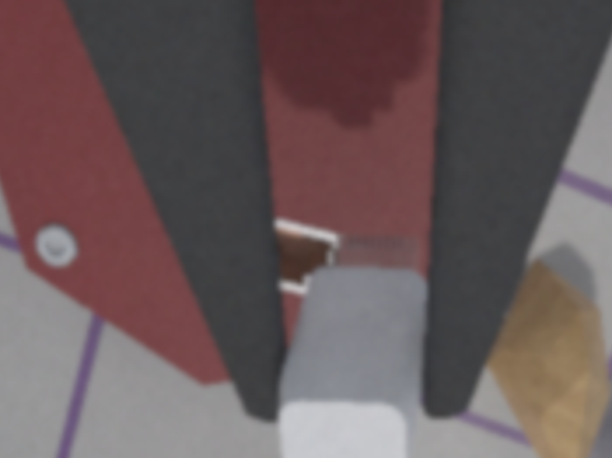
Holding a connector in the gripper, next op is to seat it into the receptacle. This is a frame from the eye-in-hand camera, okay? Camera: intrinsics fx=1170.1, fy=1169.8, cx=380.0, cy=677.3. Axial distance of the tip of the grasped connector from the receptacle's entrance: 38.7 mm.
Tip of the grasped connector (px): (377, 257)
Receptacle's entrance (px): (295, 252)
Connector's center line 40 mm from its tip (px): (348, 412)
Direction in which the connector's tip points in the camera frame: [0.09, -0.72, 0.69]
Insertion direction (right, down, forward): [0.01, -0.58, 0.81]
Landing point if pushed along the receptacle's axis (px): (379, 191)
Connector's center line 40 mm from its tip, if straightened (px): (375, 356)

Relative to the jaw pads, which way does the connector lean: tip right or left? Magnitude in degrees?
Right, 6°

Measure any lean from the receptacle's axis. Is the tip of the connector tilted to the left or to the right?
The tip is tilted to the right.

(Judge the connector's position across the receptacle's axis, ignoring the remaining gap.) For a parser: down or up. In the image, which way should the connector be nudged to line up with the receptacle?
down

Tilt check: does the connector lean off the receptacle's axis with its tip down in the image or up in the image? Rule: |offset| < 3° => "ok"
Up

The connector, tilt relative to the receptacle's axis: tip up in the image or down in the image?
Up

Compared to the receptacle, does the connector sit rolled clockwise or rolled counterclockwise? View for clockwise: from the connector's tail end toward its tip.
Counterclockwise

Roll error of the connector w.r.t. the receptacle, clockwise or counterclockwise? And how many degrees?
Counterclockwise, 14°
